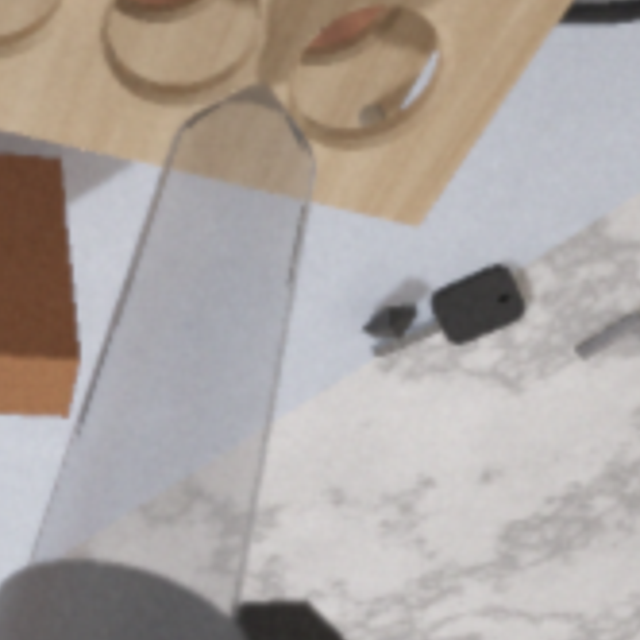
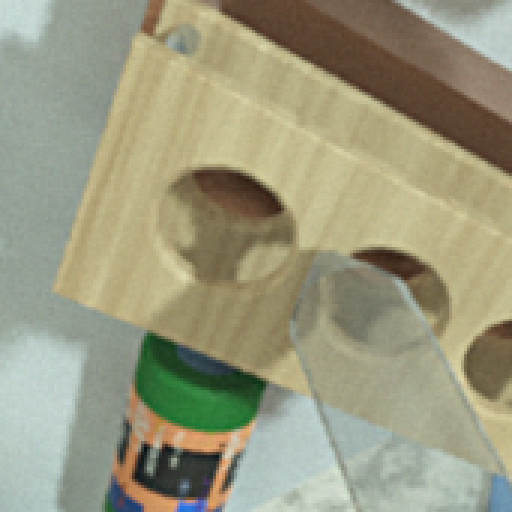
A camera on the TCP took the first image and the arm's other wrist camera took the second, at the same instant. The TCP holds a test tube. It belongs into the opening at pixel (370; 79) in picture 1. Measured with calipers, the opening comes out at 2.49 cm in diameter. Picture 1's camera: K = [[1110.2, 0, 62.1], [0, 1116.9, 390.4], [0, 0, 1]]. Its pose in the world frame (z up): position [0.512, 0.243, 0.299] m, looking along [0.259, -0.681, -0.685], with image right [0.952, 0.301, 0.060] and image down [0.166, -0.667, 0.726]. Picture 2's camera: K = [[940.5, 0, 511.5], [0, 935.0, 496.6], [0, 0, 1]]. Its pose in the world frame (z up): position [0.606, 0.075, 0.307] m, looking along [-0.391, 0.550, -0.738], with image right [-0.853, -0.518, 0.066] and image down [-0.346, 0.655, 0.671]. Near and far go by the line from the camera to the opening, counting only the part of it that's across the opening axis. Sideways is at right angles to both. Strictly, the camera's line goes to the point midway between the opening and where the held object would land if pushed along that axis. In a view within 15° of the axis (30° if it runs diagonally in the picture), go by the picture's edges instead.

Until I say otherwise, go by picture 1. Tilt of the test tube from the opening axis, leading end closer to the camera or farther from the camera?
farther
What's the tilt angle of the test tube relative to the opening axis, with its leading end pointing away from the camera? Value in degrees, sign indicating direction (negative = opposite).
+9
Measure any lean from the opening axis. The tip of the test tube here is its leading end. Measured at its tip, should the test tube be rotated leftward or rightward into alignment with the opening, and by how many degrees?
Leftward, 16°
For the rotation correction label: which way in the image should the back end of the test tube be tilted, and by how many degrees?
Right, 16°
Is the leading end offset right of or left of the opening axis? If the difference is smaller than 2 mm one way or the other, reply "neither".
left
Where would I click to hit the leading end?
(258, 98)
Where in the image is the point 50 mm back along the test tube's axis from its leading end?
(207, 296)
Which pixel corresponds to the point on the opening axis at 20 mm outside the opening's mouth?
(402, 150)
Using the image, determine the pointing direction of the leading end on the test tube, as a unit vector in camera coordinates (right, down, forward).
[0.25, -0.70, 0.67]
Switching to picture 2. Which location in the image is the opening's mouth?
(224, 235)
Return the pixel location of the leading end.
(327, 262)
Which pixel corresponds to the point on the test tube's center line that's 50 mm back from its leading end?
(403, 431)
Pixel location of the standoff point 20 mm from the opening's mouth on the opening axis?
(206, 288)
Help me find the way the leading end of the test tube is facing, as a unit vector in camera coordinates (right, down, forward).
[-0.36, -0.68, 0.63]
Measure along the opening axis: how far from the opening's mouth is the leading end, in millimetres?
4 mm
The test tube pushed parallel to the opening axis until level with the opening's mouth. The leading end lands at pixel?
(328, 252)
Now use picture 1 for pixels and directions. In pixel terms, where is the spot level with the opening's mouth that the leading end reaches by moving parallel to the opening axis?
(254, 85)
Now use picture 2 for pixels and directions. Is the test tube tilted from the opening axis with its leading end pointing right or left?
left
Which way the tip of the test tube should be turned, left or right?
It should be turned to the right.
